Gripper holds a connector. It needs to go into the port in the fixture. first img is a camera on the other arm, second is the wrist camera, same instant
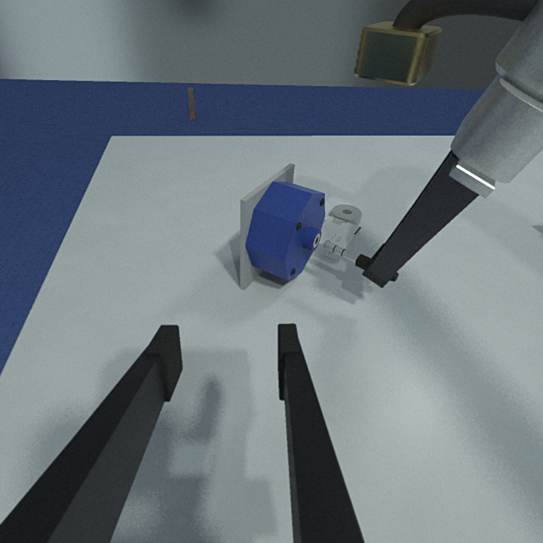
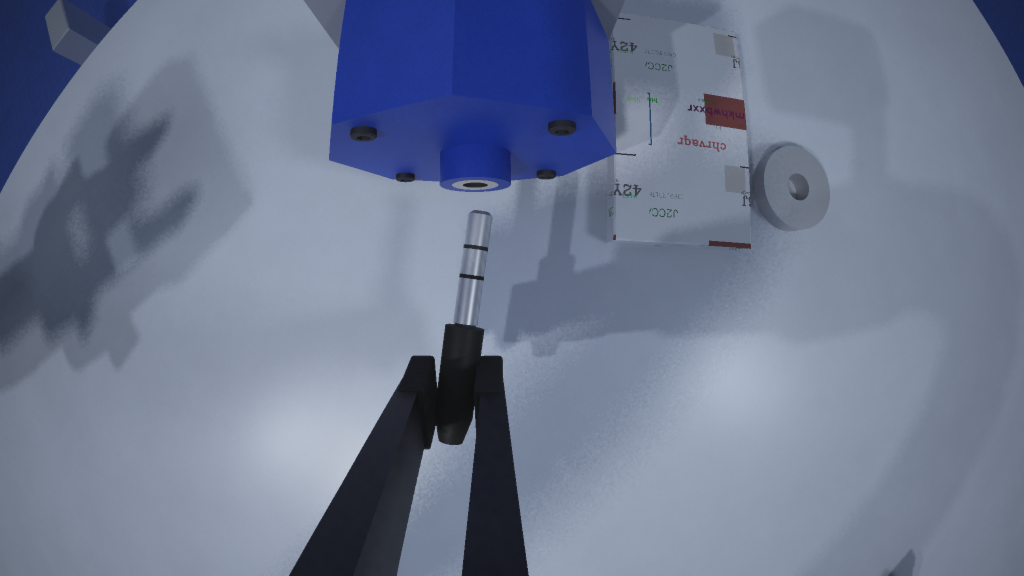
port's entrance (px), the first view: [316, 240]
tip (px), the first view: [324, 244]
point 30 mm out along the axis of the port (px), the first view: [352, 253]
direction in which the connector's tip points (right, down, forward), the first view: [-0.79, -0.43, 0.44]
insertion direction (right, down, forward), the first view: [-0.87, -0.35, 0.34]
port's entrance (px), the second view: [475, 185]
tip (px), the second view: [481, 211]
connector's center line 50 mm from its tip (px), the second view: [455, 401]
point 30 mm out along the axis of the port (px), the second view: [475, 302]
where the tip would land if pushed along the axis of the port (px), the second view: [481, 186]
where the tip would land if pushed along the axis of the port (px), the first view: [317, 241]

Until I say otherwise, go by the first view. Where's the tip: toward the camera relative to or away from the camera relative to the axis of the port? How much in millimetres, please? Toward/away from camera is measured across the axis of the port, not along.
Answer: away, 2.0 mm

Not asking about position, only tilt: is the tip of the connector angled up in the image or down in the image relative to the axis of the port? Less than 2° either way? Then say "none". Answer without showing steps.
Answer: up

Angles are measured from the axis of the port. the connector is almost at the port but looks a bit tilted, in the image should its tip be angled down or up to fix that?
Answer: its tip should be angled down.

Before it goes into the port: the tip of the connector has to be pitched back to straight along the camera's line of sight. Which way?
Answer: Toward the lens
